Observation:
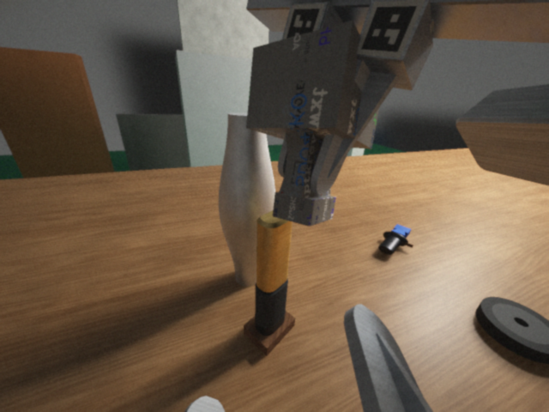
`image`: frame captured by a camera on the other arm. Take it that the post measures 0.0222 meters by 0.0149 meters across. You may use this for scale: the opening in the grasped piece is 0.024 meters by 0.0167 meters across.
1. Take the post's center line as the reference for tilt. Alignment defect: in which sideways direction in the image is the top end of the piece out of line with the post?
Right
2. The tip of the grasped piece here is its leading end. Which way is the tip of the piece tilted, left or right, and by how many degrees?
Left, 3 degrees
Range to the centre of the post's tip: 12.8 cm
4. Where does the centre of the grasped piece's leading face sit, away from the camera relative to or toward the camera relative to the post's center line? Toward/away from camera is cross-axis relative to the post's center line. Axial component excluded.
Toward
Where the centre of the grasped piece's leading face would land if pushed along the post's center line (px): (302, 228)
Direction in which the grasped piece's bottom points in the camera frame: [-0.11, 0.98, 0.17]
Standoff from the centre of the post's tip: 6.4 mm
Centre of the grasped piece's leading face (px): (303, 217)
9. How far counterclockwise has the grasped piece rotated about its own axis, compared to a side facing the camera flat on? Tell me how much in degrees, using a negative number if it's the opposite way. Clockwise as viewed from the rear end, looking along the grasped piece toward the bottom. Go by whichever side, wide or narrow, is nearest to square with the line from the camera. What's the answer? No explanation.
-27
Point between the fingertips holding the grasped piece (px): (302, 185)
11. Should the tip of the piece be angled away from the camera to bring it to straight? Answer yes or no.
yes
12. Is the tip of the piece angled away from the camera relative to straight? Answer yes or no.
no
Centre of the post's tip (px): (275, 215)
